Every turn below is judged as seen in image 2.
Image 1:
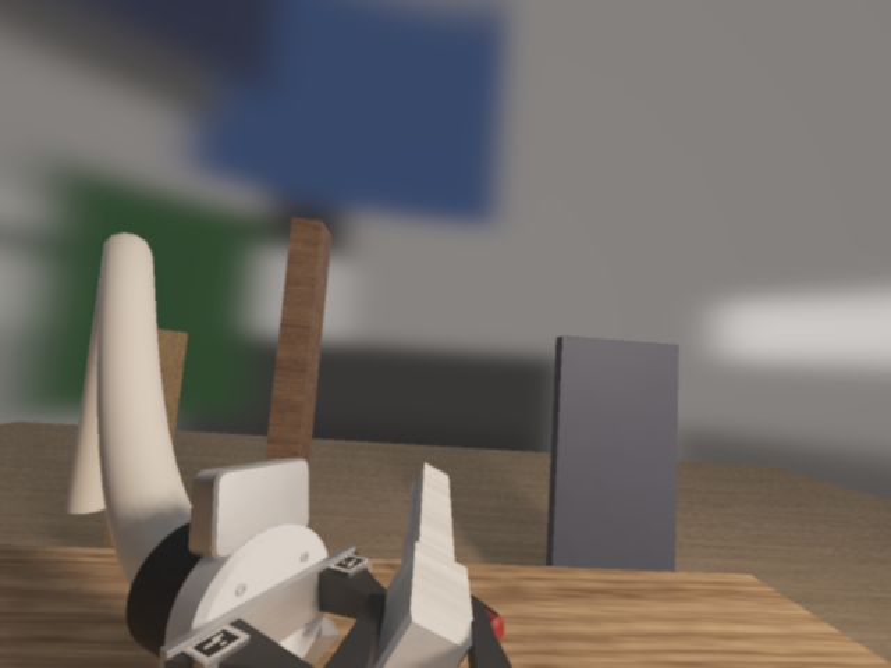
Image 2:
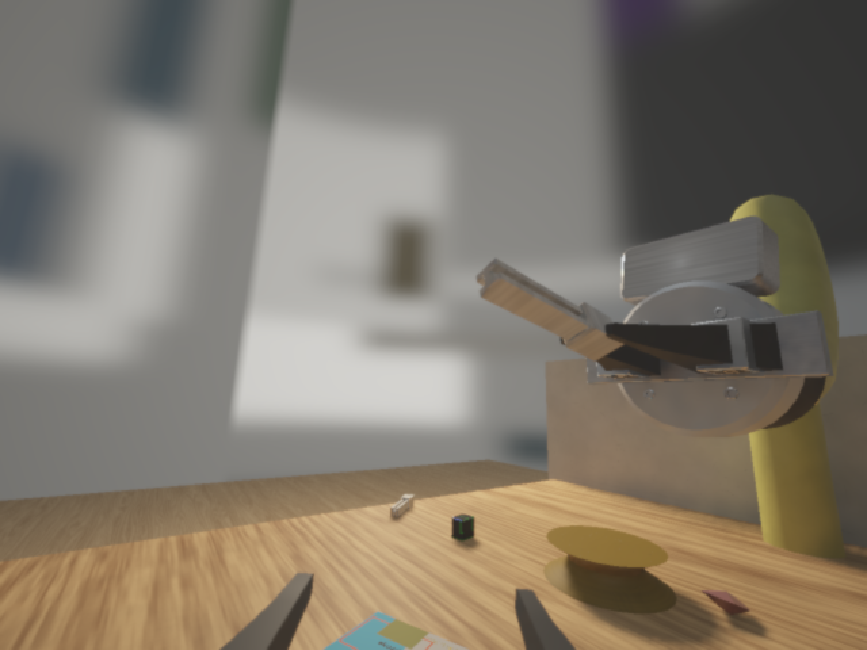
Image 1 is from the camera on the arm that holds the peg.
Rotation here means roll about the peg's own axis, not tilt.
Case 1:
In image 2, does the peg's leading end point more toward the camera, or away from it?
Toward
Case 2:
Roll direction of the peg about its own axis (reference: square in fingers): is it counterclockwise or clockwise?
Counterclockwise
